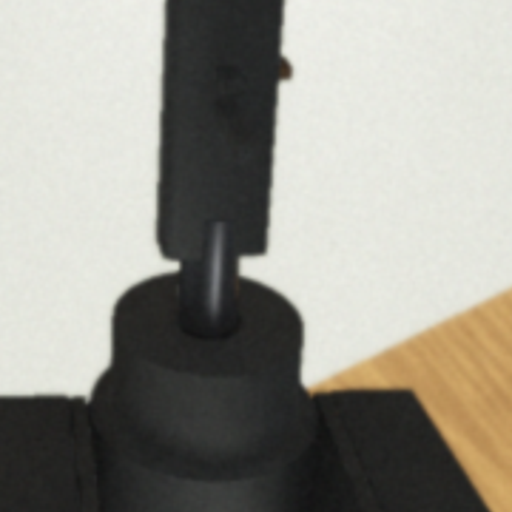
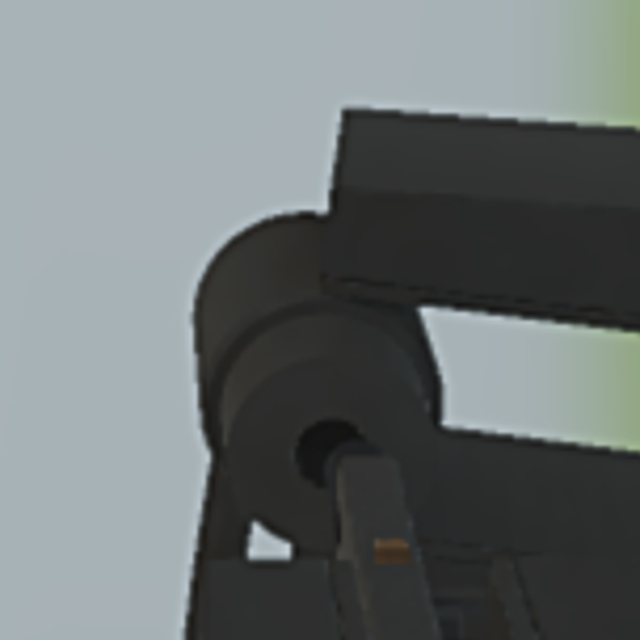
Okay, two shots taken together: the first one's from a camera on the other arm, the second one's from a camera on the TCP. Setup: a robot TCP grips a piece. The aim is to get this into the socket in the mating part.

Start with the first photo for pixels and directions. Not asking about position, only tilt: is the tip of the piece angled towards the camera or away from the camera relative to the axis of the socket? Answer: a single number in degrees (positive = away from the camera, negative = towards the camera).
0.0
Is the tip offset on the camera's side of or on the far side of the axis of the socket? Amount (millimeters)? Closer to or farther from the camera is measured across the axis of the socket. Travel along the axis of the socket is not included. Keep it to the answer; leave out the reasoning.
Camera's side, 1.6 mm
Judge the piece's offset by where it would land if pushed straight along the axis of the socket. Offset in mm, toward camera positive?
1.6 mm
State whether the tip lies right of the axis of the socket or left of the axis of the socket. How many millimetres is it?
Left, 0.1 mm
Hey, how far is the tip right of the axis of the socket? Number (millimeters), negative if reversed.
-0.1
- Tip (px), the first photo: (206, 319)
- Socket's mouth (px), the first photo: (207, 320)
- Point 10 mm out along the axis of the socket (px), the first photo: (214, 197)
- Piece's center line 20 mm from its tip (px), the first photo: (220, 60)
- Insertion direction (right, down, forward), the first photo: [-0.01, 0.93, 0.37]
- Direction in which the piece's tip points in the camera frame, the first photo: [0.00, 0.93, 0.36]
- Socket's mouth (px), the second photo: (331, 454)
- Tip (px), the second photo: (356, 468)
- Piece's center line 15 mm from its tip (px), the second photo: (381, 583)
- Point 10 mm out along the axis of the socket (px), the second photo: (346, 526)
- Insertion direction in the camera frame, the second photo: [-0.01, -0.24, 0.97]
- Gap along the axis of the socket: 1.1 mm
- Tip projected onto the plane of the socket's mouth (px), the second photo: (355, 460)
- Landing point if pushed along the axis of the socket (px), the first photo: (206, 332)
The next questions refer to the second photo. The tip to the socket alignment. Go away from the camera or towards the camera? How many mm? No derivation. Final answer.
Towards, 0.8 mm
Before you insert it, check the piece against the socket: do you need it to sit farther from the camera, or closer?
Closer
